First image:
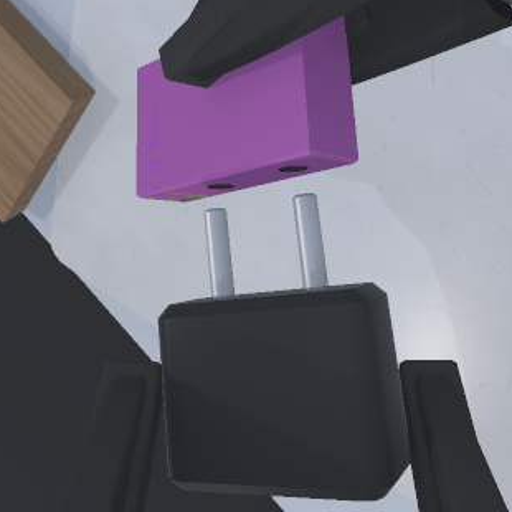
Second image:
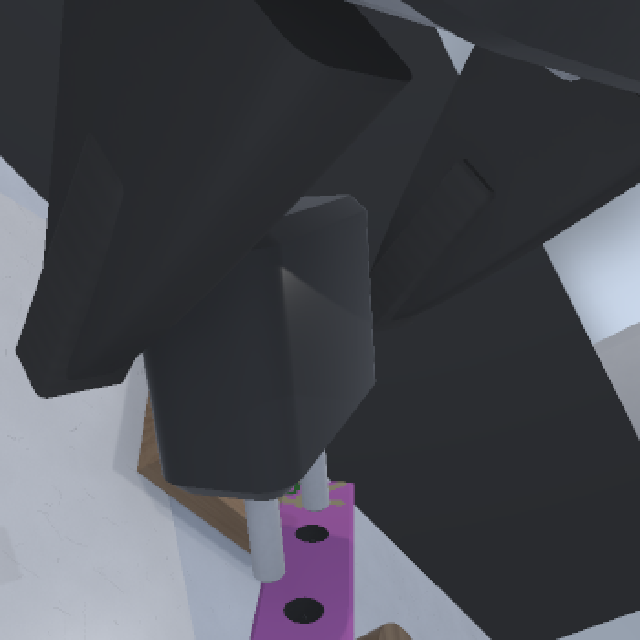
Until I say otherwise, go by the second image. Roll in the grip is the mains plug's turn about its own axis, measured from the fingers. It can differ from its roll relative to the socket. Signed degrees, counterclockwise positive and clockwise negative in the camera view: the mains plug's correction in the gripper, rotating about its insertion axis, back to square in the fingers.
-25°

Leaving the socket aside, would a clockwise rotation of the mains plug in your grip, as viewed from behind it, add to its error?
No

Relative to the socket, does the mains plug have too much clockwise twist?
Yes.

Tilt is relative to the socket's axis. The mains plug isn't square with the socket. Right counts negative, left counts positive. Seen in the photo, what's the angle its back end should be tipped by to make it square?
-5°

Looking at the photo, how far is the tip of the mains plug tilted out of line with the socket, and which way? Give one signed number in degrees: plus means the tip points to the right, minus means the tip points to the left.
5°

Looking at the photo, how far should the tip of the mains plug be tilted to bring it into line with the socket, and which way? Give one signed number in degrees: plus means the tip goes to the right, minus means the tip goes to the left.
-5°

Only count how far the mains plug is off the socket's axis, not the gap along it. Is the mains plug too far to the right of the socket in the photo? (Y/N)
N

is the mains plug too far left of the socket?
yes

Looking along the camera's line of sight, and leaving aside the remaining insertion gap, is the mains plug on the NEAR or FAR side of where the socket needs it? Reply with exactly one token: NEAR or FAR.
FAR

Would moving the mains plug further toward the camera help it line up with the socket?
Yes

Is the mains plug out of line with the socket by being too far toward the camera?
No
